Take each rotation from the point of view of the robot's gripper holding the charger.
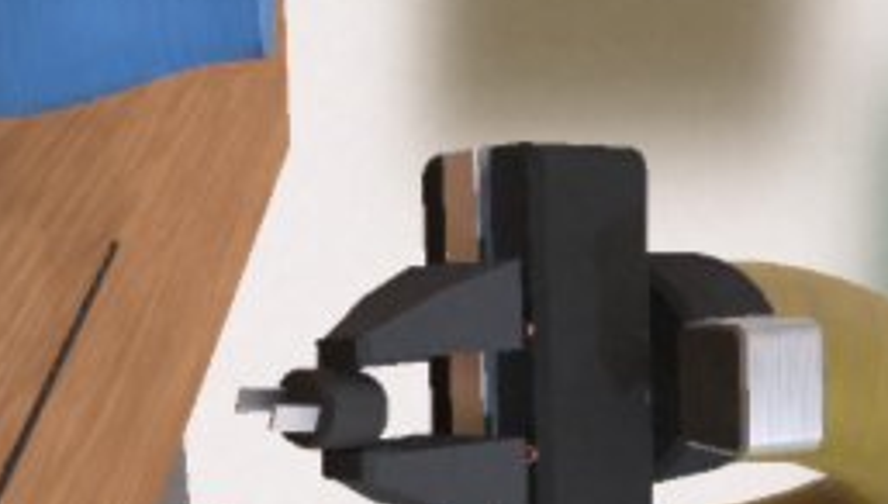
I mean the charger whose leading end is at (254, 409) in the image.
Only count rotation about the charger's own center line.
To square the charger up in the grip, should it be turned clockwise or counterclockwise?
clockwise

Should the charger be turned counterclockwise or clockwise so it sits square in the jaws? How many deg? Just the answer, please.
clockwise, 19°
